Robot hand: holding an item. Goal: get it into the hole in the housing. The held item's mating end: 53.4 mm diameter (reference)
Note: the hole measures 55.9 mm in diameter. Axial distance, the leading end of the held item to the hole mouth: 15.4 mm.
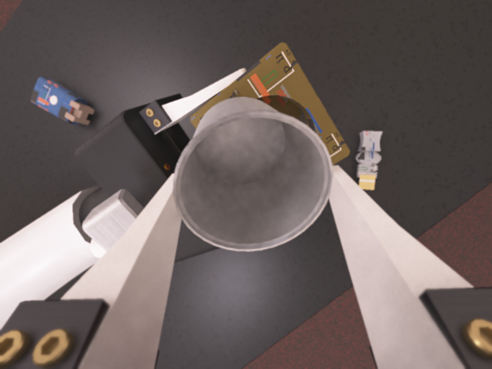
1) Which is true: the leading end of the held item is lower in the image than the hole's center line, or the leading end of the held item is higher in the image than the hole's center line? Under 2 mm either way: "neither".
neither
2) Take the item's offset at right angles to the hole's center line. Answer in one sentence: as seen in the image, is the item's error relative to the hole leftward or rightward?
Its error is leftward.
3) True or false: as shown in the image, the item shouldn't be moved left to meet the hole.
True
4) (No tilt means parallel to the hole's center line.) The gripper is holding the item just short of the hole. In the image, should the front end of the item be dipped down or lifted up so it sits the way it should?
down
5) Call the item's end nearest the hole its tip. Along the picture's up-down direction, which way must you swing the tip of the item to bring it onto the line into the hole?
Downward
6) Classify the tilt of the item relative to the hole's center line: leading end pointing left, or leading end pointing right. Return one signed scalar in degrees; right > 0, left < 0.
-8
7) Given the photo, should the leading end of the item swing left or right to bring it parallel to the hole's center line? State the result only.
Right
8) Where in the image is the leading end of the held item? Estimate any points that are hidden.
x=241, y=145
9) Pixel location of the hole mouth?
x=272, y=141
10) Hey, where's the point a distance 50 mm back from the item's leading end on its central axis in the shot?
x=254, y=189
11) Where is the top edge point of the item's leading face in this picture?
x=242, y=96
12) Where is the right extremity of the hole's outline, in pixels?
x=315, y=141
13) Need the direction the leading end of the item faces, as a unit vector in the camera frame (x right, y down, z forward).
[-0.12, -0.50, 0.86]
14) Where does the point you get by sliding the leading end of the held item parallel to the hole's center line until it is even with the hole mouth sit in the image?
x=242, y=140
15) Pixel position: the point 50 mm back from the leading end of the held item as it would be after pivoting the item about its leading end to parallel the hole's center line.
x=236, y=169
